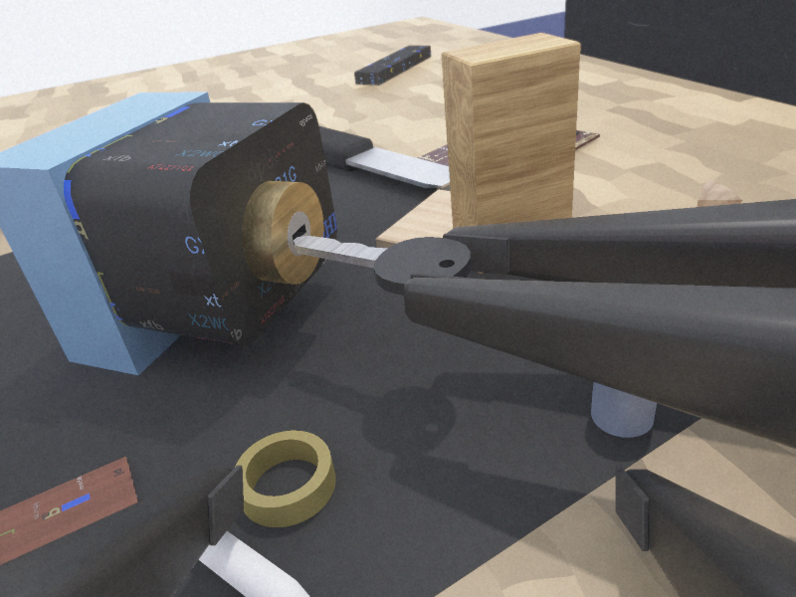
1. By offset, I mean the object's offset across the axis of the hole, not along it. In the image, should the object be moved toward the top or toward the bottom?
Top
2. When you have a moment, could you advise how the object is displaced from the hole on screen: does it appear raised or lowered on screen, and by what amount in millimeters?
Lowered, 3 mm
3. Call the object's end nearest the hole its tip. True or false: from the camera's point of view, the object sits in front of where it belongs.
True
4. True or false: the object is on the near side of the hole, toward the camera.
True
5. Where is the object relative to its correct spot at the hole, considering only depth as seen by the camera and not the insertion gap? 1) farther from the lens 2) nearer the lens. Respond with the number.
2
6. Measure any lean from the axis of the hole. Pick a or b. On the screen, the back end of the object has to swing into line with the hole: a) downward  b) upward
b
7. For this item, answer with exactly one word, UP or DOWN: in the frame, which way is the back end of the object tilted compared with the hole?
DOWN
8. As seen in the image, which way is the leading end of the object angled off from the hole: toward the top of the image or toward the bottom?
top
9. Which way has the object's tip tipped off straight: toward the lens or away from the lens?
Away from the lens, by 10.3°.
